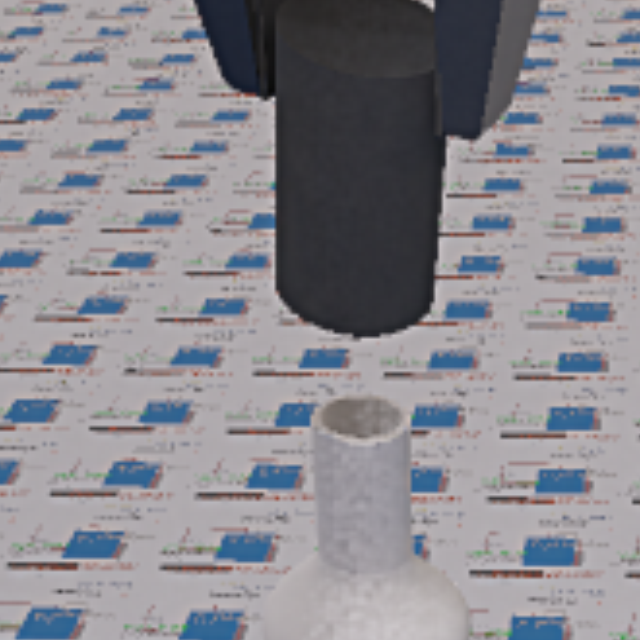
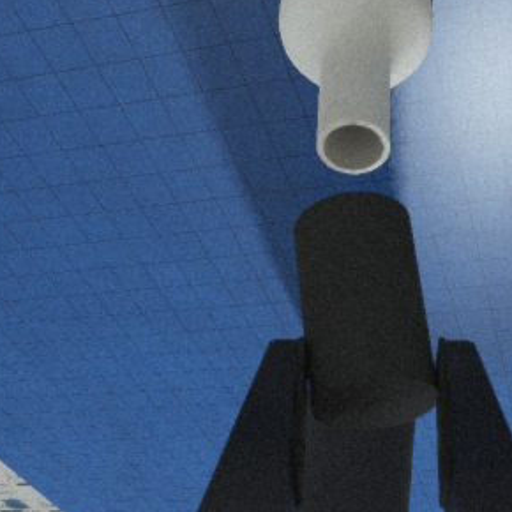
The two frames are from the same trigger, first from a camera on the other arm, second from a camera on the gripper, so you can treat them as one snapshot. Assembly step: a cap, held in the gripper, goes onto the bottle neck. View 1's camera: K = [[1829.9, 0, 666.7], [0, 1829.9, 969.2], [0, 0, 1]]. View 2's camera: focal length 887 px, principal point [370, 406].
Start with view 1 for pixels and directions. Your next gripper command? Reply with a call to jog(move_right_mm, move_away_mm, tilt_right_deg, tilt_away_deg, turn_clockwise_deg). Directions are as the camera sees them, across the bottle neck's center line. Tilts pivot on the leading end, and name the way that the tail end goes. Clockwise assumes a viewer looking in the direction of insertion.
jog(0.2, 0.4, -4, 9, 0)
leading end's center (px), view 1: [355, 290]
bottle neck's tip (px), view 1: [360, 417]
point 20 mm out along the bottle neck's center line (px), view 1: [355, 240]
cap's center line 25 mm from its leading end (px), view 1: [365, 58]
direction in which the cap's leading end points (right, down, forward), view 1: [-0.17, 0.58, 0.79]
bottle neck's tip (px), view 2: [353, 148]
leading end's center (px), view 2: [351, 226]
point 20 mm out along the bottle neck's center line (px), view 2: [351, 253]
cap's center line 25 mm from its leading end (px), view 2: [373, 386]
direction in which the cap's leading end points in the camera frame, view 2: [-0.12, -0.92, 0.38]
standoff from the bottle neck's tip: 15 mm
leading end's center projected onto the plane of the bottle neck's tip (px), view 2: [353, 150]
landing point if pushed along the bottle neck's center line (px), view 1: [359, 418]
